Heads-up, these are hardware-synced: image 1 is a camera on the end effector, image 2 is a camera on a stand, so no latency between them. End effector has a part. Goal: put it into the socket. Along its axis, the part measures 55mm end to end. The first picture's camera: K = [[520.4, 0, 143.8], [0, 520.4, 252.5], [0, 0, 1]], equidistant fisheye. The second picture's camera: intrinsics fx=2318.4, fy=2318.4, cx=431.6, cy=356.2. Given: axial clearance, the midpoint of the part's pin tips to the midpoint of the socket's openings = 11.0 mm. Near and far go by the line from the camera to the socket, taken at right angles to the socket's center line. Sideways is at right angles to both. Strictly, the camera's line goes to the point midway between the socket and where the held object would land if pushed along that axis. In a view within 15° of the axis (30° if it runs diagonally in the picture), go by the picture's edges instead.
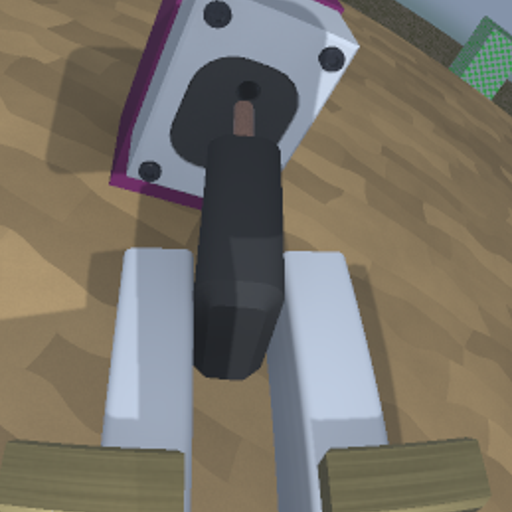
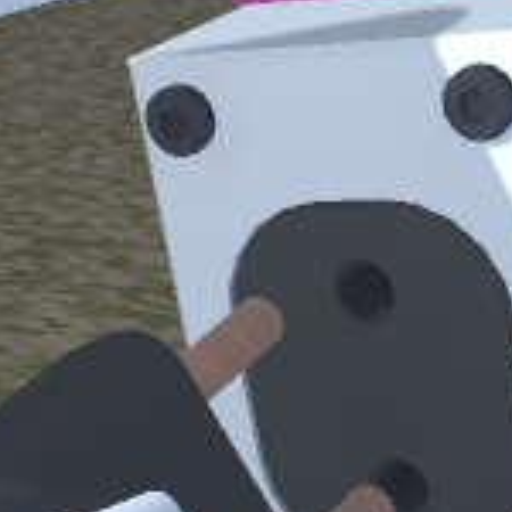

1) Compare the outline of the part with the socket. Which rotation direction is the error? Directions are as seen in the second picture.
Counterclockwise

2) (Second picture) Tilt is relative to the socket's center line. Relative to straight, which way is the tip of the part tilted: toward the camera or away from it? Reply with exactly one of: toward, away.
toward

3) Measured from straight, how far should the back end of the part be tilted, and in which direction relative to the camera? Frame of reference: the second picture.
6°, toward the camera

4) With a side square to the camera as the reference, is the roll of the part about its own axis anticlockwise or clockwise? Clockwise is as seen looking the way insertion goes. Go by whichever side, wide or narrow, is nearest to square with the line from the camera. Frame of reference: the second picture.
Clockwise

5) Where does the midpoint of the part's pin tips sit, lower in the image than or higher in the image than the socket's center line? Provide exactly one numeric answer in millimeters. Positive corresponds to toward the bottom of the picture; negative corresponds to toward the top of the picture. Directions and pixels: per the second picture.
-2.1

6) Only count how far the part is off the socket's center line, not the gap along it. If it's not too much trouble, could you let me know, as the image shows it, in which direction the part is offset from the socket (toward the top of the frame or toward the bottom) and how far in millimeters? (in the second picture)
Toward the top of the frame, 2.1 mm
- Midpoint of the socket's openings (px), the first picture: (233, 120)
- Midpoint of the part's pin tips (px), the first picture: (240, 138)
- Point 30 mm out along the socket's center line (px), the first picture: (242, 199)
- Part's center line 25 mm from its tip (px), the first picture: (237, 217)
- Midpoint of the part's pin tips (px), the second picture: (320, 411)
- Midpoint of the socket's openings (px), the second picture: (382, 392)
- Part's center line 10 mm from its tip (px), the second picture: (261, 468)
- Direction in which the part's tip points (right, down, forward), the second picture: [0.45, -0.45, 0.77]
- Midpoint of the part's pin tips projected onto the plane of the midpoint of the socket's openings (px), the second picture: (377, 366)
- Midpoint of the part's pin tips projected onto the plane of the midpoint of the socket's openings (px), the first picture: (237, 113)

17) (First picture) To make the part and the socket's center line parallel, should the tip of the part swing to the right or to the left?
Left

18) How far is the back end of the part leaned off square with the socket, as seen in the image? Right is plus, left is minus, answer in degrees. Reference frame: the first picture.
-6°
